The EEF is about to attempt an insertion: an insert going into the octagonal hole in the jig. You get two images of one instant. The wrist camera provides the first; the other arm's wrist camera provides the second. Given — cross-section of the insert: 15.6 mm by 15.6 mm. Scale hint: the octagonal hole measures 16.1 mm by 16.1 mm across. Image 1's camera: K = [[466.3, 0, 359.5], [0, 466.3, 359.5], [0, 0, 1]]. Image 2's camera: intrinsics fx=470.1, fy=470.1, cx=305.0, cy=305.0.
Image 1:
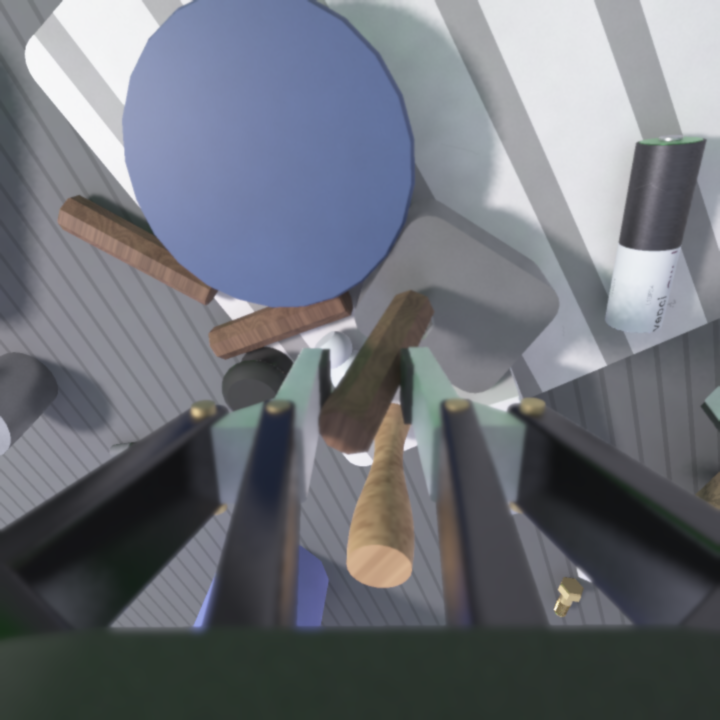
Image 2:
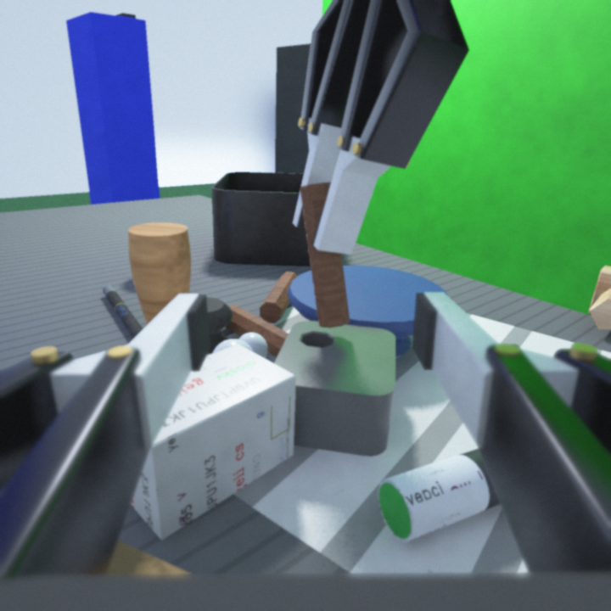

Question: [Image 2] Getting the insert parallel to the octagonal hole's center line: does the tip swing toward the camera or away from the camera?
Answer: Away

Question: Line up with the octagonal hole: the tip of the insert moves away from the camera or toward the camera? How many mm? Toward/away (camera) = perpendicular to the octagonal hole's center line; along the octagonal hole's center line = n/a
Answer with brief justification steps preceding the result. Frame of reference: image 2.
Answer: Image 2: tip at x=334, y=323, octagonal hole at x=317, y=339
Image 1: tip at x=412, y=309, octagonal hole at x=410, y=321
Let g be the gap along the axis, d the offset away from image 2's camera, and s the offset to the right in image 2
s ≈ 8.2 mm
In image 2 it looks 8.2 mm out along the axis: 0.89 g + 0.45 d - 0.01 s = 8.2
In image 1 it looks 0.5 mm across the axis (right is positive): -0.91 d + 0.41 s = 0.5
Solving: g = 7.7 mm, d = 3.1 mm
=> 3.1 mm toward
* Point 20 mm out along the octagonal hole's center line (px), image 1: x=409, y=345
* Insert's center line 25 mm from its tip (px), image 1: x=393, y=344
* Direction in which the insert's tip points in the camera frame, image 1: [0.35, -0.55, 0.76]
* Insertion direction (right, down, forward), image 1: [0.11, -0.50, 0.86]
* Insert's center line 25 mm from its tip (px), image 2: x=327, y=275
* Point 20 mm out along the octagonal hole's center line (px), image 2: x=319, y=302
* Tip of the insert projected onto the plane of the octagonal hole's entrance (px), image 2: x=333, y=337
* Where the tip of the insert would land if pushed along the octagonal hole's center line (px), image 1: x=412, y=301
